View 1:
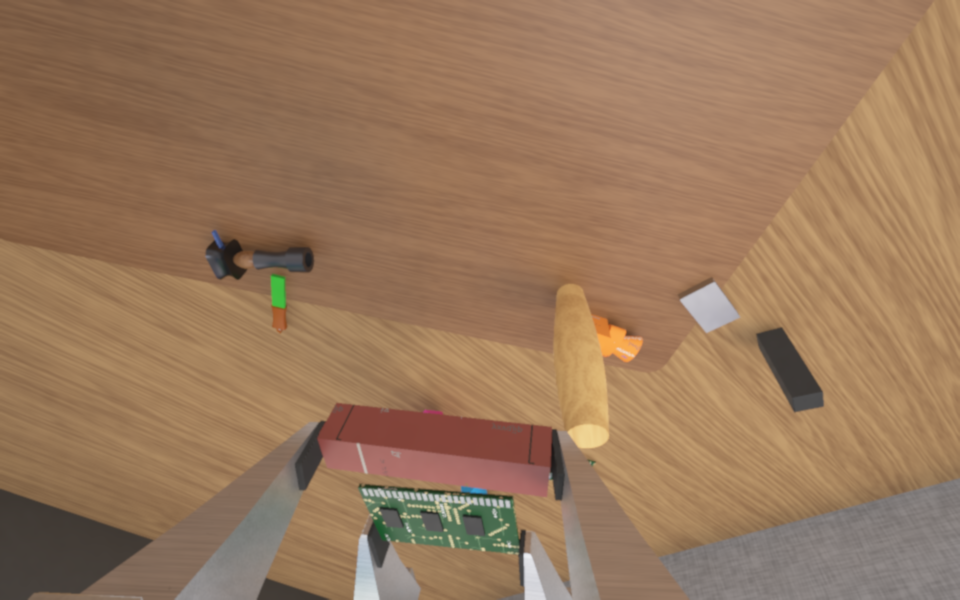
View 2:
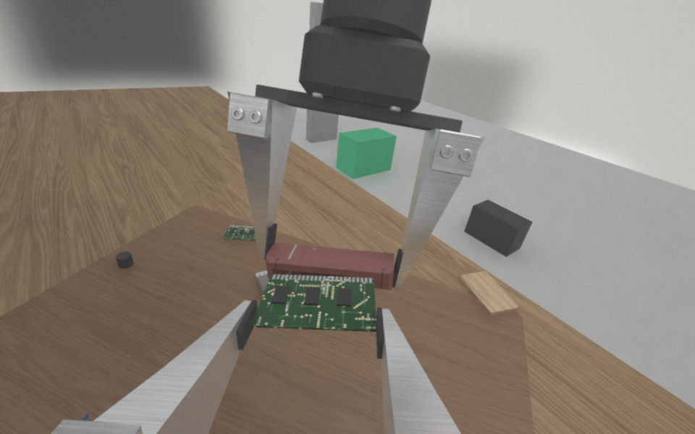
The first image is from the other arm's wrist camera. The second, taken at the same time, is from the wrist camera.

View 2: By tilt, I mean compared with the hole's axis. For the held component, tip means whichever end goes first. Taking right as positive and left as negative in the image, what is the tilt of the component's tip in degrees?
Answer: -5.4°

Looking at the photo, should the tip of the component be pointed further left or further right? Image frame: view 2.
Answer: It should be pointed further right.

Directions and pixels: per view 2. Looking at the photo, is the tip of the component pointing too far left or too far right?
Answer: It's pointing too far left.

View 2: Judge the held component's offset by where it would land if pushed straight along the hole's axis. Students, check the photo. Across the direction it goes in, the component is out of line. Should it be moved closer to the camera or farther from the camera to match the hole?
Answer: Farther

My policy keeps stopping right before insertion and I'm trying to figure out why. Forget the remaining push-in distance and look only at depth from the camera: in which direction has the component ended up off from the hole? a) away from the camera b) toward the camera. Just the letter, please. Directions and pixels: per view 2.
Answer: b

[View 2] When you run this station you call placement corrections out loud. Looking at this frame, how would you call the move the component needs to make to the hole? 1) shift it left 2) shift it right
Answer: 1
